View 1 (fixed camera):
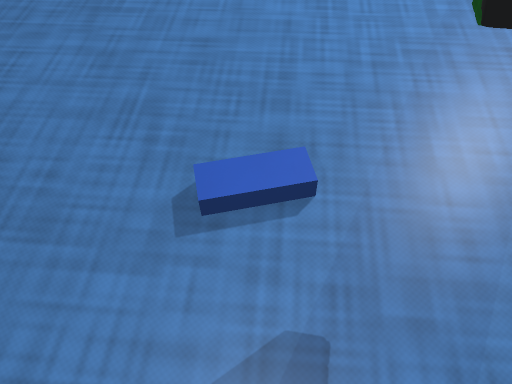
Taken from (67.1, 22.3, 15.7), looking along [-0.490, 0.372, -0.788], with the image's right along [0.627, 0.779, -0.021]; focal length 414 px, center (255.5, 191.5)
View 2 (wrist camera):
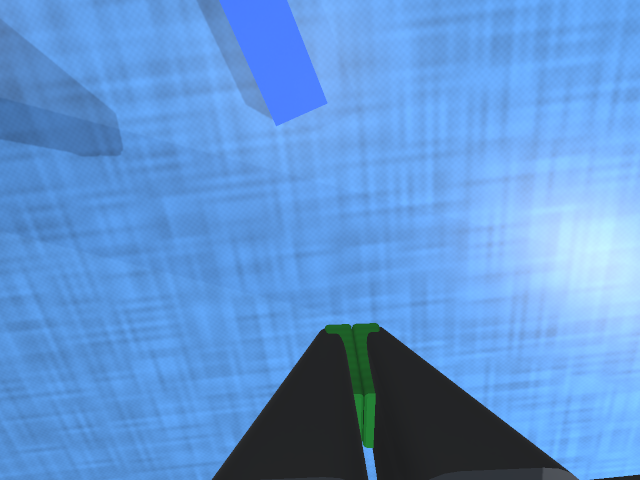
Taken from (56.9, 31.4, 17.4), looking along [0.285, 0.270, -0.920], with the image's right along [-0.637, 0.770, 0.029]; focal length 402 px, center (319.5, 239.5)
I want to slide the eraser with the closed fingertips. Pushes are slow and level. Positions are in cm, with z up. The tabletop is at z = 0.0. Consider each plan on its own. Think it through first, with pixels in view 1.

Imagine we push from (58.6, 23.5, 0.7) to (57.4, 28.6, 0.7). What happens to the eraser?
Center of mass: (254, 180)
Path: (152, 281) to (236, 196)
The line of the push goes through the center of mass.
The fingertip meets that side 49° from head-on, so it slides along it, and the force ends up left of the center of mass.
That turns it clockwise.
Answer: It slides, and turns clockwise by about 20° (seen from above).

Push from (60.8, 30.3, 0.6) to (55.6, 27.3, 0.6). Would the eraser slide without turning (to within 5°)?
Center of mass: (254, 180)
Path: (316, 226) to (192, 189)
Looking along the push, its line passes 1.5 cm left of the center of mass.
Pushing on the left turns it clockwise.
Answer: No
